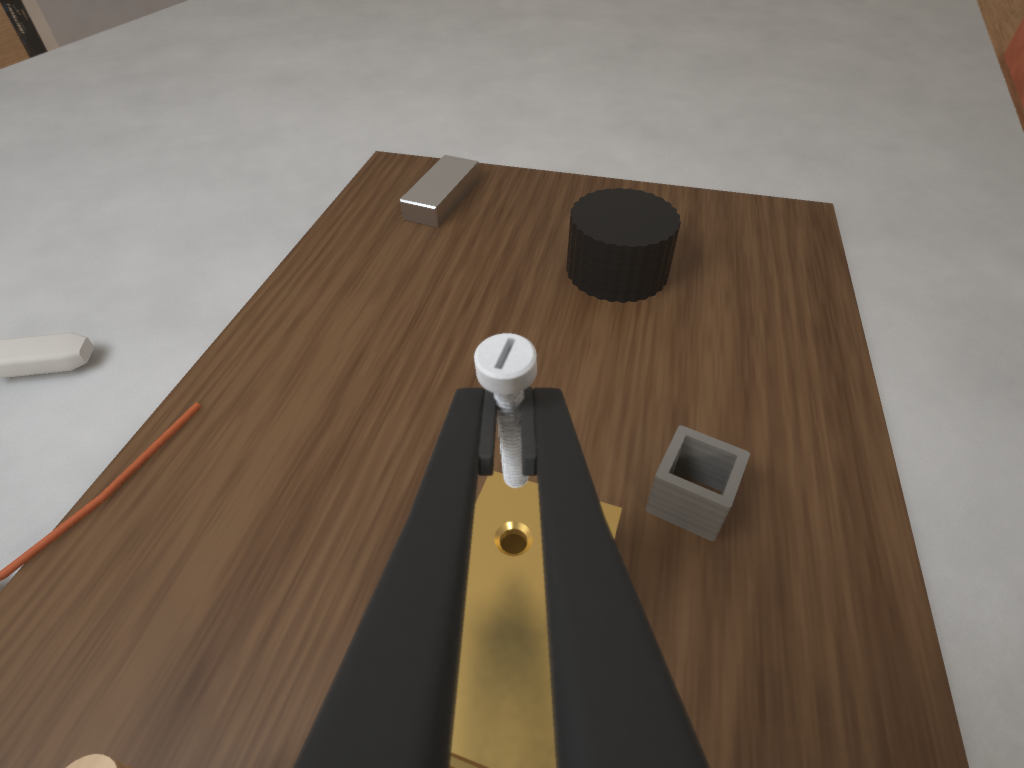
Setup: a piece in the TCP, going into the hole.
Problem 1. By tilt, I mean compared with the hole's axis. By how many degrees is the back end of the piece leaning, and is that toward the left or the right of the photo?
2.9°, toward the left.

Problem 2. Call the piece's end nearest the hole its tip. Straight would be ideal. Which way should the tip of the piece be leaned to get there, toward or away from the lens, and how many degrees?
Toward the lens, 2.9°

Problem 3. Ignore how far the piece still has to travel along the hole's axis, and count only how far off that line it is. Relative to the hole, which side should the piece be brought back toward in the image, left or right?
Left

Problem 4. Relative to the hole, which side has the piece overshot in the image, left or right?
Right

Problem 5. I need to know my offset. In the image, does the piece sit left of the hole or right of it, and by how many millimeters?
Right of it, 0.6 mm
